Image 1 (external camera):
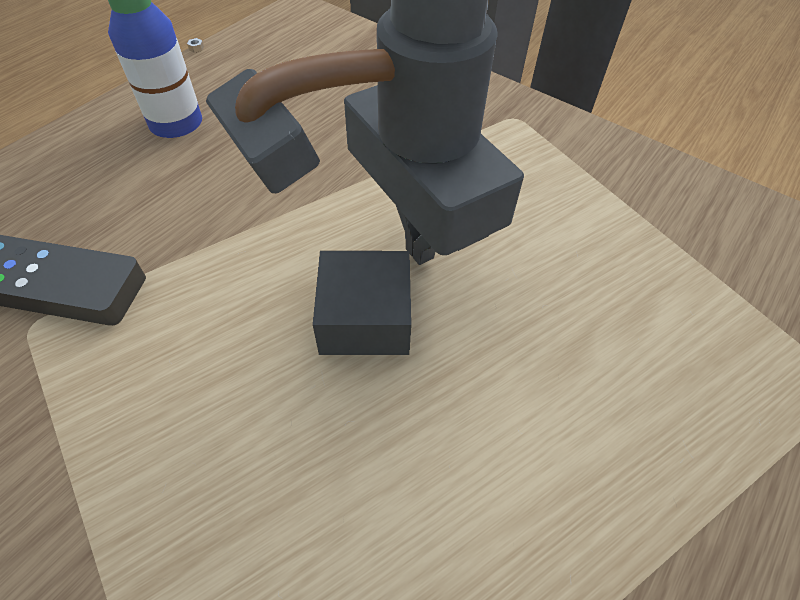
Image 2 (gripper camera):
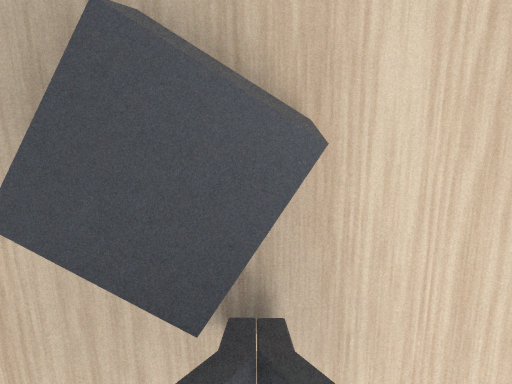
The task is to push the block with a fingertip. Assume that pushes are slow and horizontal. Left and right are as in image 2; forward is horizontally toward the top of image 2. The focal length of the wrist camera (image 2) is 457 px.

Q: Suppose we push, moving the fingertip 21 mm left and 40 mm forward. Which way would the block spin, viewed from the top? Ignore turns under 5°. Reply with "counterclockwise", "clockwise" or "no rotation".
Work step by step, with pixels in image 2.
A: The push goes from (256, 335) to (184, 217).
In image 2, it goes mostly up.
The center of mass is at (165, 166). Projected to the push's height, it's at (173, 156).
The push's line passes left of the center of mass.
Pushing up, left of the center of mass, turns it clockwise.
Answer: clockwise

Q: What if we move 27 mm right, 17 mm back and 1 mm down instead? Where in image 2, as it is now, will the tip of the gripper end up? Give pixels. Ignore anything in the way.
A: (339, 379)
